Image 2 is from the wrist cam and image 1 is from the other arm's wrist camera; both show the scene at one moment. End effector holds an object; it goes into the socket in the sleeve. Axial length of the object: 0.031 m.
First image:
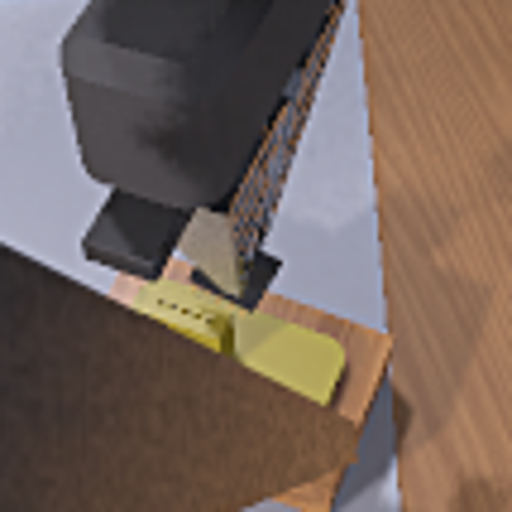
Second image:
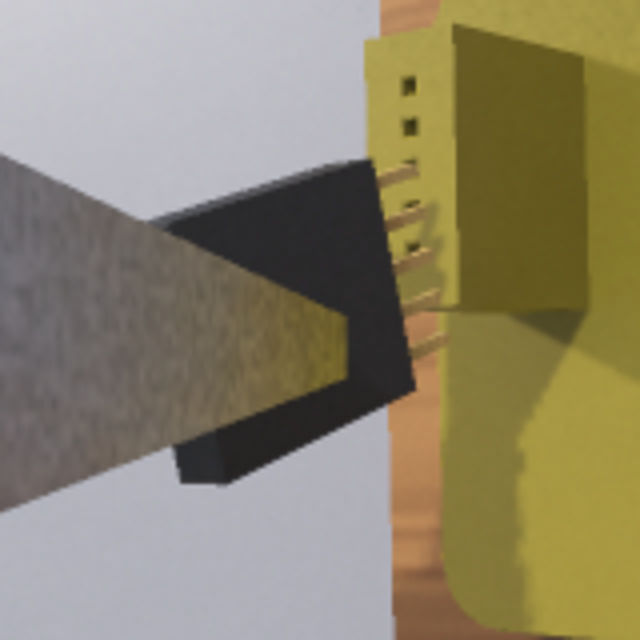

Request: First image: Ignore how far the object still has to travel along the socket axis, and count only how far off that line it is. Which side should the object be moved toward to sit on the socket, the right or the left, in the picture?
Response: left
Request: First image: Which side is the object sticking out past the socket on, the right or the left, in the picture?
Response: right
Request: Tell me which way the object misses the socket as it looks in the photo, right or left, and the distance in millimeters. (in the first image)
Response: Right, 8.6 millimeters
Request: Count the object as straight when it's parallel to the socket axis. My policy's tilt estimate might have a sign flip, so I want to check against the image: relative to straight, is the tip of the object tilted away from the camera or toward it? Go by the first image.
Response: The tip is tilted away from the camera.
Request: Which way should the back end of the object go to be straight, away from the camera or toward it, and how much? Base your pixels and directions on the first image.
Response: Away from the camera, 8 degrees.
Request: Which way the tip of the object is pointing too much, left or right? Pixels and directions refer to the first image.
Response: It points too much to the left.
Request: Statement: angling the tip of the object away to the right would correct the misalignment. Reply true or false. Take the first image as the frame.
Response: true
